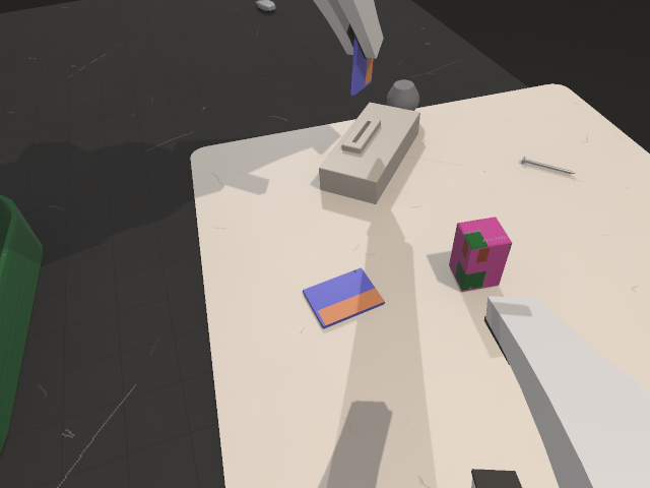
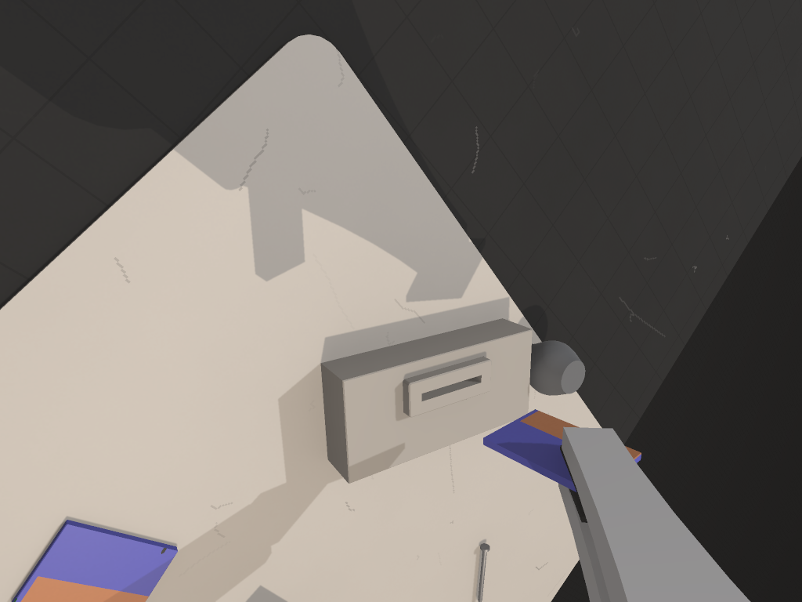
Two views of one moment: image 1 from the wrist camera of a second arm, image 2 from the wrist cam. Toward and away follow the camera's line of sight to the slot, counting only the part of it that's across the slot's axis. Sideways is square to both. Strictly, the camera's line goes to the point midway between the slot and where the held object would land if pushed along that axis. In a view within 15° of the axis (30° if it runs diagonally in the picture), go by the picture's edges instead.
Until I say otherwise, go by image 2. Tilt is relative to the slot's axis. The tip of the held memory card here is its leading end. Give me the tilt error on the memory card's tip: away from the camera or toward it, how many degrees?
Toward the camera, 8°
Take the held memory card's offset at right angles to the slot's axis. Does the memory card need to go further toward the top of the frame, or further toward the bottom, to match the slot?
Further toward the top
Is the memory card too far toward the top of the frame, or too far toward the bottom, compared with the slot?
Too far toward the bottom
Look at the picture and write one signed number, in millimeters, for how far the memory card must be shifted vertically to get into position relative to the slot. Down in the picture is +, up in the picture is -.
-0.9 mm
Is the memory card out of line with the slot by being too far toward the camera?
Yes
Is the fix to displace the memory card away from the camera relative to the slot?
Yes
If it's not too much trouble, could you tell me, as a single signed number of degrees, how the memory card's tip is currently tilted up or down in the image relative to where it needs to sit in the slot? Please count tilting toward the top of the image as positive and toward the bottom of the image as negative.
-6°
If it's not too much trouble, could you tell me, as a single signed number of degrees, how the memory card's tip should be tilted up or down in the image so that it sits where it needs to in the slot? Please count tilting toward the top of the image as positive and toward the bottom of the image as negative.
+6°
